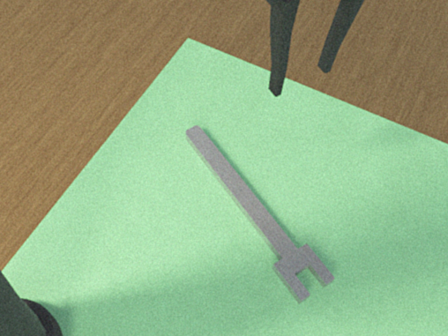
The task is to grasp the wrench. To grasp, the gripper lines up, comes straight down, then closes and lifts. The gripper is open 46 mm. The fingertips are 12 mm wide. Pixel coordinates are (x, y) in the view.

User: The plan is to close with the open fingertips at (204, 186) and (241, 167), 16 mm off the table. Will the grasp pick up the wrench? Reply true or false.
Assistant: false
